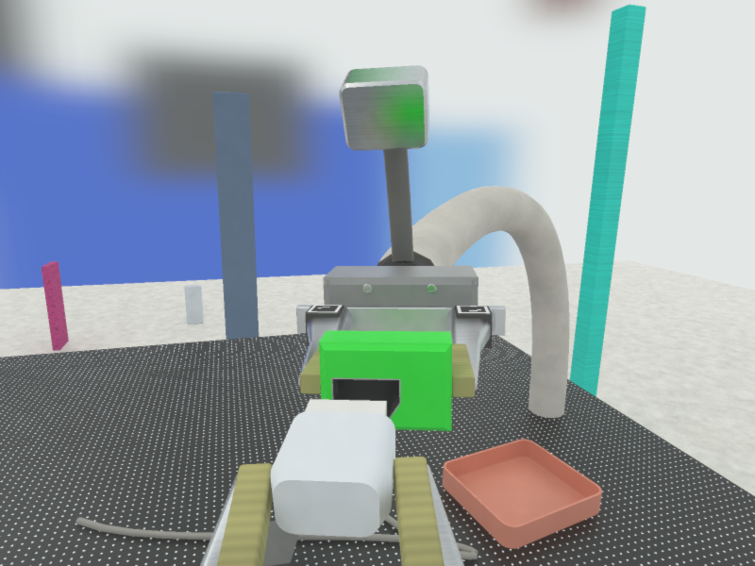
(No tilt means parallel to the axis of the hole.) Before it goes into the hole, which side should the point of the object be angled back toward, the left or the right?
It should be angled back toward the right.
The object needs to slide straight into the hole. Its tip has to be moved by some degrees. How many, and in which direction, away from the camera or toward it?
5 degrees, away from the camera.
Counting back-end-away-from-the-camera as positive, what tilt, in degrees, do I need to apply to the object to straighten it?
-5 degrees
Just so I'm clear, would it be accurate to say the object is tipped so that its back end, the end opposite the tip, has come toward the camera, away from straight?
No
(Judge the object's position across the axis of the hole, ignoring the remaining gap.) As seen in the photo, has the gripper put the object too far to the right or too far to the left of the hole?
It has put it too far to the left.
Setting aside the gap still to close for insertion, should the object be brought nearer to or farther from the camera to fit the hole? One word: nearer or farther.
farther
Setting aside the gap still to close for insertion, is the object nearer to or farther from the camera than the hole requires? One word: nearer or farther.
nearer
